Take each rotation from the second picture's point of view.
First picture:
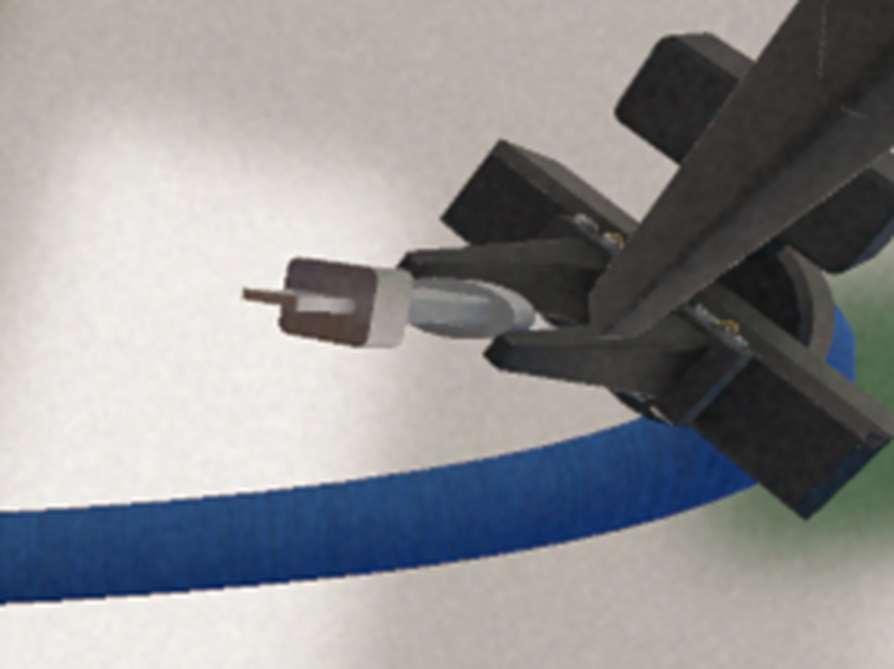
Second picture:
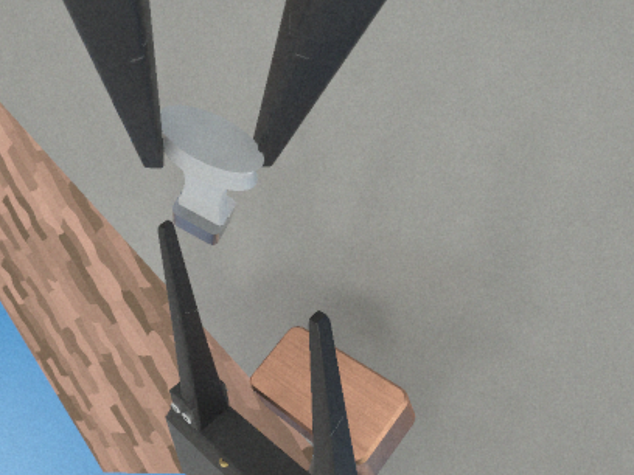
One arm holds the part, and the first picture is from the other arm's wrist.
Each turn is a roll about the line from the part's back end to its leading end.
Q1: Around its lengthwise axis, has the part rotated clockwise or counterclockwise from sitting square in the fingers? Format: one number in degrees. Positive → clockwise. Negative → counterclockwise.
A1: 30
